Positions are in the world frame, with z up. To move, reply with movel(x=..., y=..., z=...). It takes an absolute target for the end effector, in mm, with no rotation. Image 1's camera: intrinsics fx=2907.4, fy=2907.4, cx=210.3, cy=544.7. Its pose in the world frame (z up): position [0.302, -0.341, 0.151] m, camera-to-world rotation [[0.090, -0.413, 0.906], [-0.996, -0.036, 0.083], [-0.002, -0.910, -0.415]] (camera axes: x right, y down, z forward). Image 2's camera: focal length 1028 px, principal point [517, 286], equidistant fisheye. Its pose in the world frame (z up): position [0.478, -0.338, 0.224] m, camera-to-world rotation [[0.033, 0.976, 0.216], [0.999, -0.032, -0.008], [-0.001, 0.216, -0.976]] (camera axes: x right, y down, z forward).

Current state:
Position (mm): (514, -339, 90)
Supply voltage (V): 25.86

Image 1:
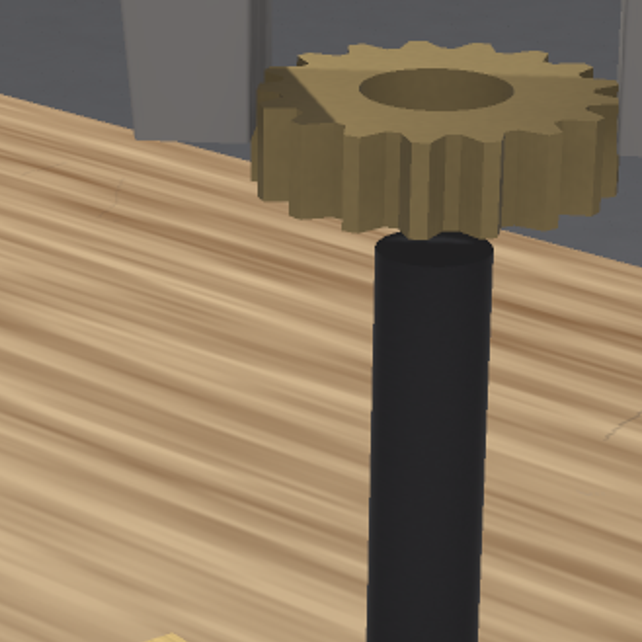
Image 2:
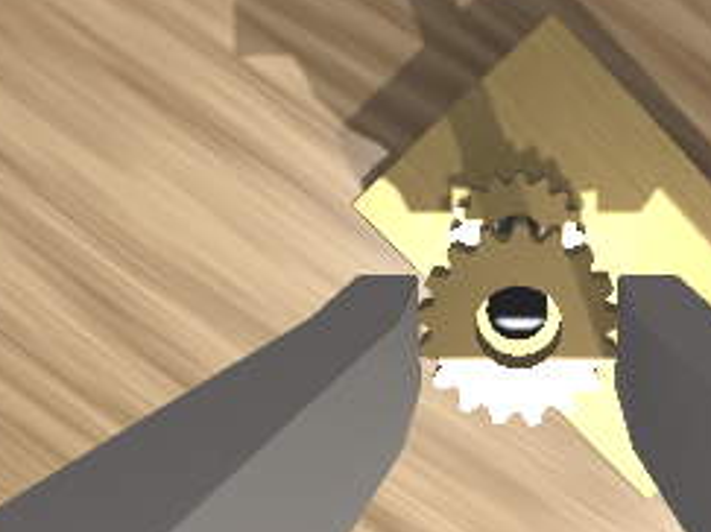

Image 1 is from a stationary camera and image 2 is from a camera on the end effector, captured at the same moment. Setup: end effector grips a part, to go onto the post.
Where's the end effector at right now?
(514, -339, 90)

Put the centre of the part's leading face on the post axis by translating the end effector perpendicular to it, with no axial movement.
movel(x=515, y=-339, z=90)
